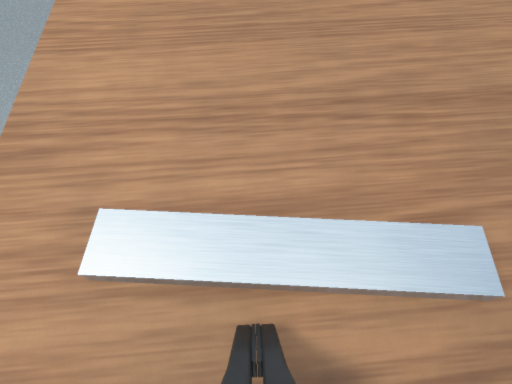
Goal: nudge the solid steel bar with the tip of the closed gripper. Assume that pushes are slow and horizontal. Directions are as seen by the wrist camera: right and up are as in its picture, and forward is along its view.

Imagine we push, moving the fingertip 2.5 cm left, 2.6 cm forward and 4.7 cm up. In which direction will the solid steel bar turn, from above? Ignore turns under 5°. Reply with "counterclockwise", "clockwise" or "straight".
clockwise

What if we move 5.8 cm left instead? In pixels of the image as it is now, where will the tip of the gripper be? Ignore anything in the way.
(129, 330)

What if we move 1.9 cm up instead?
(255, 290)
